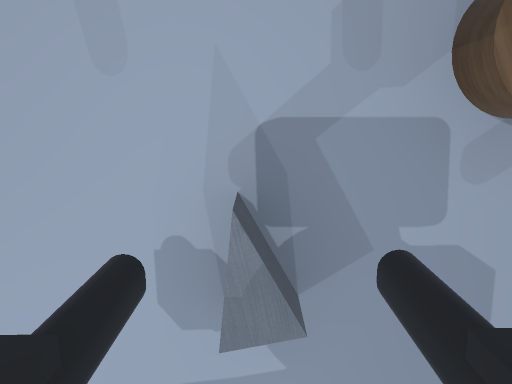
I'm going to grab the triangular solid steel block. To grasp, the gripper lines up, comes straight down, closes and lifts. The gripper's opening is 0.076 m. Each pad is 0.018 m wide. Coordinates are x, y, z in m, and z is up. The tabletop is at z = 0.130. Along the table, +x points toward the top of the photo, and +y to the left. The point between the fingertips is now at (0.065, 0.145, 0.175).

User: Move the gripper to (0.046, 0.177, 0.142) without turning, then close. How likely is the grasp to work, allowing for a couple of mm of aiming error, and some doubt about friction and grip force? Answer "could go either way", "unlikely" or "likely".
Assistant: unlikely

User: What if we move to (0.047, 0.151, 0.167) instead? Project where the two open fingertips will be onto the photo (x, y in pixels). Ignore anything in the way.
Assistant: (137, 315) and (348, 312)
